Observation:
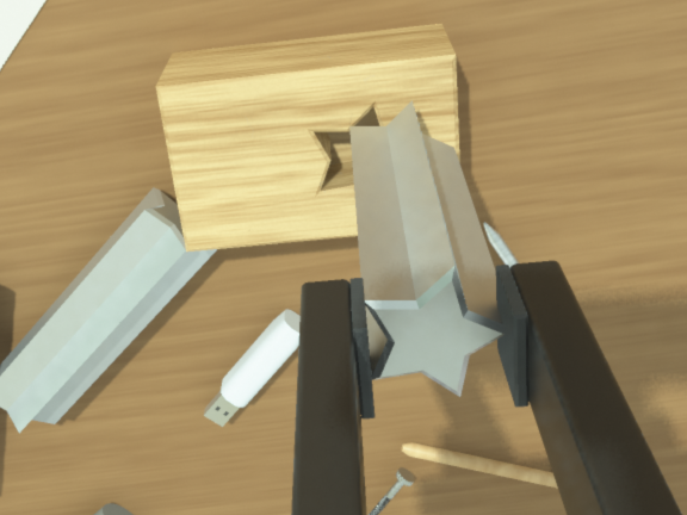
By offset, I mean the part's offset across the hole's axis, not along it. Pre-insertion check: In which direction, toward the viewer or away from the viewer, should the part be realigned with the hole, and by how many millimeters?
Away from the viewer, 4 mm
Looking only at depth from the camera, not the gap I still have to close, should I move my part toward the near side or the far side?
Toward the far side.
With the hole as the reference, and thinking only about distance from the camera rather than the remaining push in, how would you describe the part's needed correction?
Further from the camera
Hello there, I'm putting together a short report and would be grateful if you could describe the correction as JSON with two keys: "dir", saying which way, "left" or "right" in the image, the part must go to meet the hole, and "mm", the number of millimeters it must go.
{"dir": "left", "mm": 10}
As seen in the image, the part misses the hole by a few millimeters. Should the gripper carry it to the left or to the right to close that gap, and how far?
To the left, 10 mm
